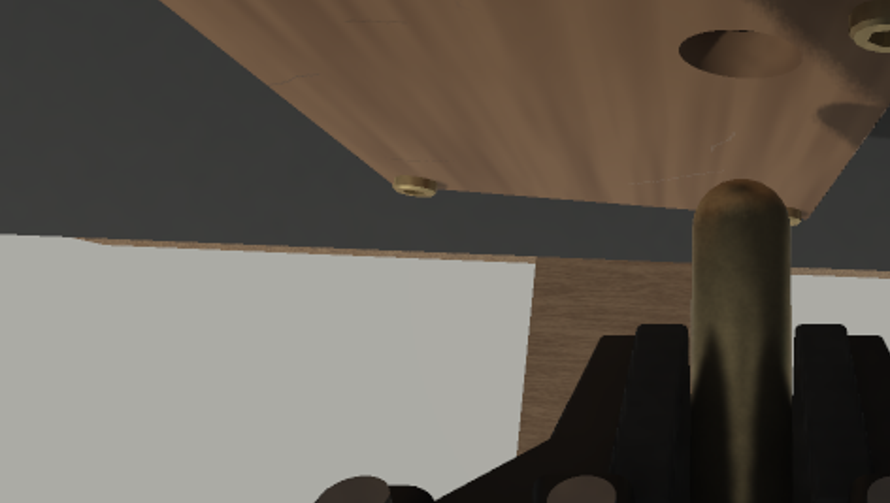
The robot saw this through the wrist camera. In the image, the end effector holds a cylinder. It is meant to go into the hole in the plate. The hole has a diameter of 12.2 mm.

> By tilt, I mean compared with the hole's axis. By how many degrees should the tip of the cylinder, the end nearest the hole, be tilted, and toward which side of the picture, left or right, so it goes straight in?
4° to the right
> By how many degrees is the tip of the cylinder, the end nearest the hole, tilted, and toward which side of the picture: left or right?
4° to the left
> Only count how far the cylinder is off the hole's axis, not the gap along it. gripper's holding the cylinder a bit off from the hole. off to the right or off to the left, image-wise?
to the right
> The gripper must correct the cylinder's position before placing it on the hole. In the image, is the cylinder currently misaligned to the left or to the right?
To the right
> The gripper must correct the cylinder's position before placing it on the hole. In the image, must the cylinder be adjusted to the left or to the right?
To the left
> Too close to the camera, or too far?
Too far.
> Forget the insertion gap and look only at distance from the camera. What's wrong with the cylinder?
Too far from the camera.
